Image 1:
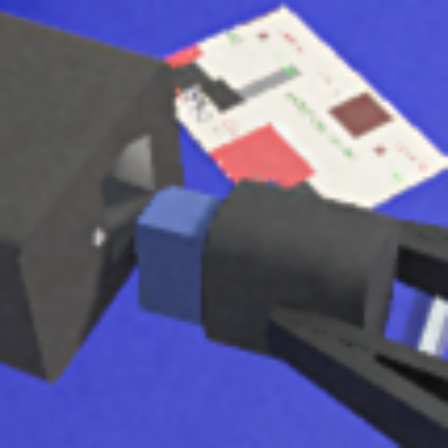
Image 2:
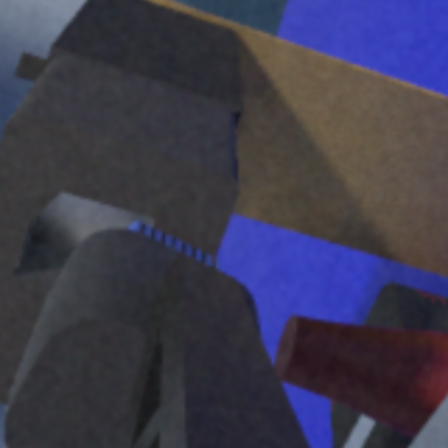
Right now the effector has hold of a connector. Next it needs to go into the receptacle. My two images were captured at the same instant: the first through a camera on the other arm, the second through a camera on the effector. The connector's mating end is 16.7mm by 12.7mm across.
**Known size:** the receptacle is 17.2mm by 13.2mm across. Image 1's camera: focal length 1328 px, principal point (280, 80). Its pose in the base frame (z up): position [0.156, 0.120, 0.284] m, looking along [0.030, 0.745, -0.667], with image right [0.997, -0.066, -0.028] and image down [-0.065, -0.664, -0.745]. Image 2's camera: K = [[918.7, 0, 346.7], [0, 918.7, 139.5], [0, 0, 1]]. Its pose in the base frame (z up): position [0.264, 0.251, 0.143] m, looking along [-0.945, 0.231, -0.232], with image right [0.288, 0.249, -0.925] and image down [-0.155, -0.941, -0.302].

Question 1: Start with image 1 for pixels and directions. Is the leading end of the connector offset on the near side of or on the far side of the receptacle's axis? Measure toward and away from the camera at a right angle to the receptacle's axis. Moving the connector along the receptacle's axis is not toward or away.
far side
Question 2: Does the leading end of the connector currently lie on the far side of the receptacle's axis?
yes
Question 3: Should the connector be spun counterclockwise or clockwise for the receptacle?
Counterclockwise
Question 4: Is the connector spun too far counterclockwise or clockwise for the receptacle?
Clockwise
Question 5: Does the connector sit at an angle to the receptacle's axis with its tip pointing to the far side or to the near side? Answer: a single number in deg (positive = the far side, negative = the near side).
-3
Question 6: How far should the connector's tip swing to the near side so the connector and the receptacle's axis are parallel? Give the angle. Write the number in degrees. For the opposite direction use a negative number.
-3
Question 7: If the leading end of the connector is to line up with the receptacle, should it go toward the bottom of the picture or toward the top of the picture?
up
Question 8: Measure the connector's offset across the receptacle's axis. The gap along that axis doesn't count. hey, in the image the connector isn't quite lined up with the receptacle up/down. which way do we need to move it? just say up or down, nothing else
up
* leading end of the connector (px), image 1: (154, 240)
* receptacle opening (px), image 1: (129, 193)
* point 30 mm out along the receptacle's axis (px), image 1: (314, 255)
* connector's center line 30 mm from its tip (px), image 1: (343, 289)
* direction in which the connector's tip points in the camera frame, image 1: [-0.94, -0.20, 0.28]
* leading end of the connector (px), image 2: (155, 280)
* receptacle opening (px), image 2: (93, 249)
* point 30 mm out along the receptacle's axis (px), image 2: (55, 377)
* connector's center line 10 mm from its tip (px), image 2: (151, 312)
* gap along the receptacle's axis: 0.003 m
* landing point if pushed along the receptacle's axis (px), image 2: (157, 268)
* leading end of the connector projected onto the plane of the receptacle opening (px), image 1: (134, 233)
